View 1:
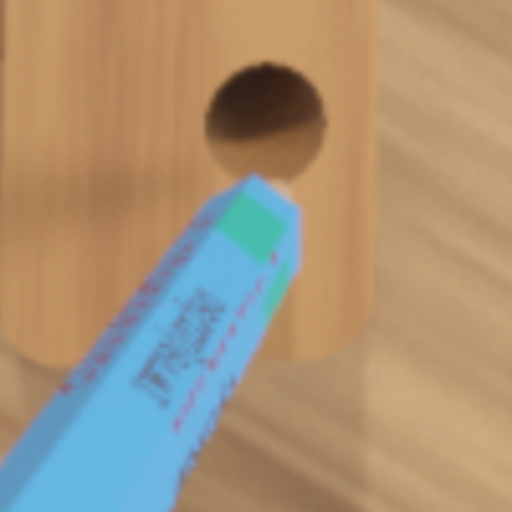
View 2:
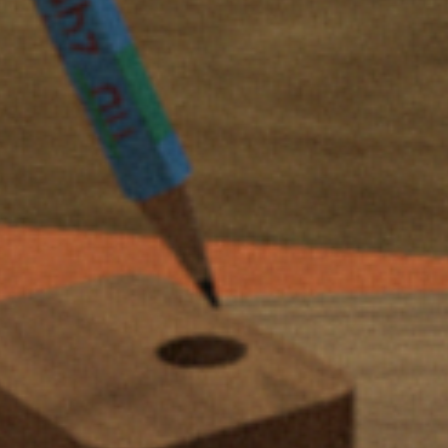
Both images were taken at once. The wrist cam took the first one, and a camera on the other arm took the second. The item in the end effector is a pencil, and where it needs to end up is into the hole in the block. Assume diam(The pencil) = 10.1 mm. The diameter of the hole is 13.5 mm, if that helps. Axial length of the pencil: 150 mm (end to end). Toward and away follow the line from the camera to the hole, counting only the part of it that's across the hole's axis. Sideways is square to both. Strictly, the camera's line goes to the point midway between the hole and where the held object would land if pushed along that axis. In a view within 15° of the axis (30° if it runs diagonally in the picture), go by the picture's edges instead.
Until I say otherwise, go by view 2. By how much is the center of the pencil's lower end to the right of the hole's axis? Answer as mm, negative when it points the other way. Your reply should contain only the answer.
2
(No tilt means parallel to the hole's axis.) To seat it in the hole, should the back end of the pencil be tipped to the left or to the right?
right
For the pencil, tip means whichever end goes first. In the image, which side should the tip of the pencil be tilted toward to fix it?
Left
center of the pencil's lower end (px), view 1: (285, 183)
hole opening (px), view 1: (265, 124)
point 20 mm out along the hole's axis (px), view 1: (300, 216)
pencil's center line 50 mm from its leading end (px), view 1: (192, 326)
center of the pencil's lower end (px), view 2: (216, 307)
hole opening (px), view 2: (201, 351)
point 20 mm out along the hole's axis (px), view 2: (200, 219)
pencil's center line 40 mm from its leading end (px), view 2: (100, 59)
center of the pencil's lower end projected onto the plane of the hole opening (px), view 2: (217, 356)
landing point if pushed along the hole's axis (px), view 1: (272, 151)
